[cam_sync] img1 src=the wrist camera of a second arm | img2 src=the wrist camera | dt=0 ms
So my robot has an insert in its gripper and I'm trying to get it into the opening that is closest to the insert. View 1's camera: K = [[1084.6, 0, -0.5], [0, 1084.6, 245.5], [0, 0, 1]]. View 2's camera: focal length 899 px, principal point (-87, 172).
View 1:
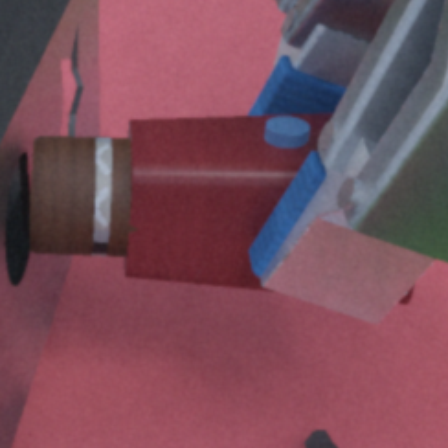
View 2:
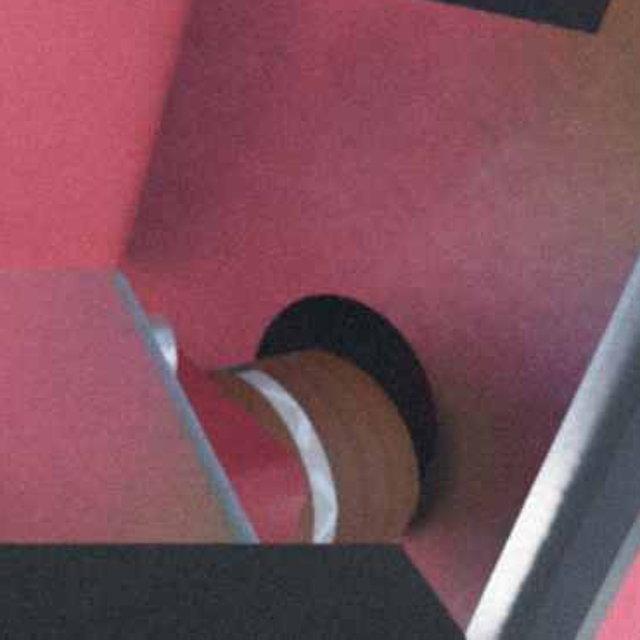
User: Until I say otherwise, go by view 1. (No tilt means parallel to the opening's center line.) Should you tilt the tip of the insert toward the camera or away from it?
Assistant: away
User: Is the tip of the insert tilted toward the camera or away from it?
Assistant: toward
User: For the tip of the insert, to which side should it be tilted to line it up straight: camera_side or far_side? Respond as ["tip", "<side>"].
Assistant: ["tip", "far_side"]
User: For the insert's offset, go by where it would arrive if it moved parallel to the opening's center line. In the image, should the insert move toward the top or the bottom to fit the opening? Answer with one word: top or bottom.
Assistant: bottom
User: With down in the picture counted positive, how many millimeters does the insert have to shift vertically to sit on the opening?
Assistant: 4.5 mm
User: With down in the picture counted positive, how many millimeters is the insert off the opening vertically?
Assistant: -4.5 mm
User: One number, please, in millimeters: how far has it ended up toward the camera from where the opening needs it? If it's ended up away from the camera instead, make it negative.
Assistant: -0.8 mm
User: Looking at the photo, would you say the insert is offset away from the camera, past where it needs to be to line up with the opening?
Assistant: Yes
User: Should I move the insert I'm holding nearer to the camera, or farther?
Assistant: I should move it nearer.
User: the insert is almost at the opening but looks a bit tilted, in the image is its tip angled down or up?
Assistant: its tip is angled down.
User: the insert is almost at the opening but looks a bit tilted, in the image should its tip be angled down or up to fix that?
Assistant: its tip should be angled up.
